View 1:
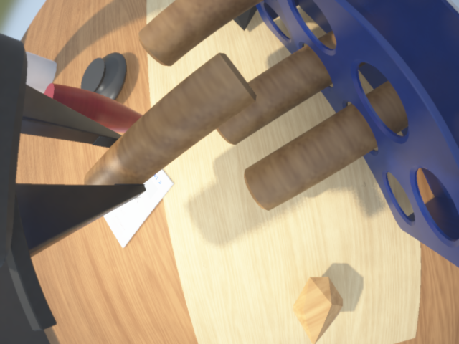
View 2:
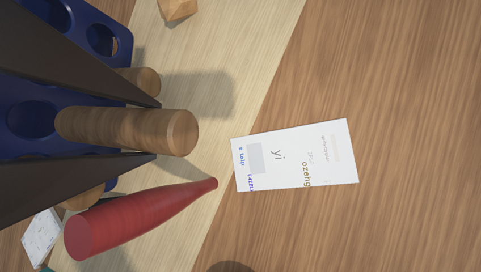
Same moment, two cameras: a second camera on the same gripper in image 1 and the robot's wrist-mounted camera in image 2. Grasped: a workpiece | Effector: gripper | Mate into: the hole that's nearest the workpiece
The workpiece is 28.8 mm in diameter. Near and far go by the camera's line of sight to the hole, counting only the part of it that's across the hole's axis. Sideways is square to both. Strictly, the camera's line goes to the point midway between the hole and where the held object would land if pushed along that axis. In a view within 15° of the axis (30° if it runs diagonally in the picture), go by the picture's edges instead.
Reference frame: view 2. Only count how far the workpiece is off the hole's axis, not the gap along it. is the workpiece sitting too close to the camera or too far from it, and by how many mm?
too far from the camera, 5.9 mm
